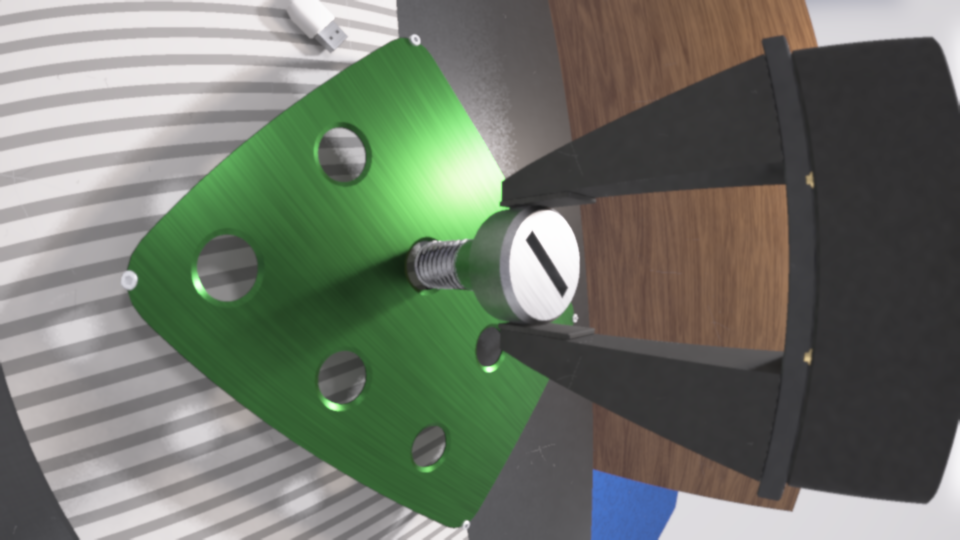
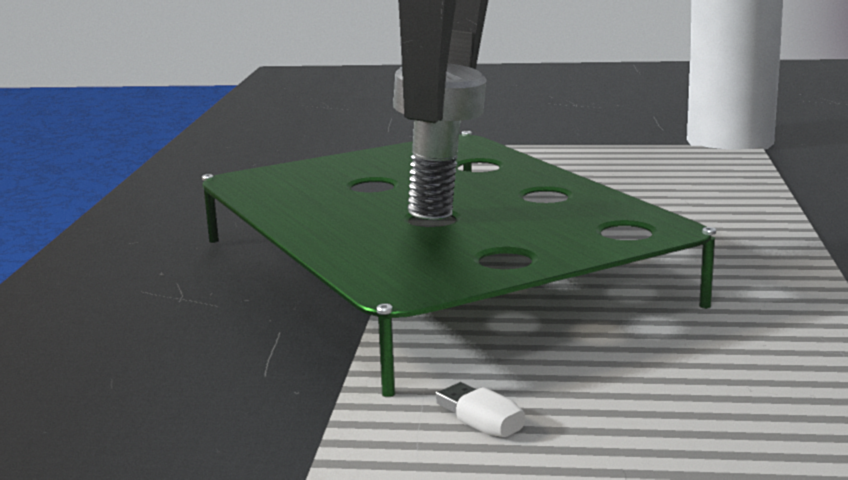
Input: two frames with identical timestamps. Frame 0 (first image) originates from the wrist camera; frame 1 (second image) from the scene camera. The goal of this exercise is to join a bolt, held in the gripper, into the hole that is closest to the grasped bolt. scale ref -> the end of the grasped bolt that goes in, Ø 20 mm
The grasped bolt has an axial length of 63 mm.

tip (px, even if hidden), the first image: (432, 264)
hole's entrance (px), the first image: (428, 265)
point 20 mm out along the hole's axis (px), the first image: (460, 266)
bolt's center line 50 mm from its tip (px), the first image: (518, 265)
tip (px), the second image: (430, 212)
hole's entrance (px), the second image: (432, 217)
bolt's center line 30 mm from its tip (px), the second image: (435, 146)
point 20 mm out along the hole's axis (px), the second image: (430, 173)
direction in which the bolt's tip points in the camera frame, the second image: [-0.07, 0.93, 0.37]
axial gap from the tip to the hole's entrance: 2 mm
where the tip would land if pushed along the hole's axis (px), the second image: (430, 217)
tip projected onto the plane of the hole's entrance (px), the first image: (429, 264)

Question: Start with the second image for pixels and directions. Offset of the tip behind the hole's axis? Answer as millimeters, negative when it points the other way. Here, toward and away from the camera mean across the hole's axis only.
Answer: 0

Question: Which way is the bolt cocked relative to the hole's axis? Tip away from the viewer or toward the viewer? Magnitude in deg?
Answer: away, 2°

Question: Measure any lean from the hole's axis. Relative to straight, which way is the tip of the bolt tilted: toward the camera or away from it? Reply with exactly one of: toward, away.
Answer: away

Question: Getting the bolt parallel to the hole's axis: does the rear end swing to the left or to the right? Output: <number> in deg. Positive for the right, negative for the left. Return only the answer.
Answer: -6

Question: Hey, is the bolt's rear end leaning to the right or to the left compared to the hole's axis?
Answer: right
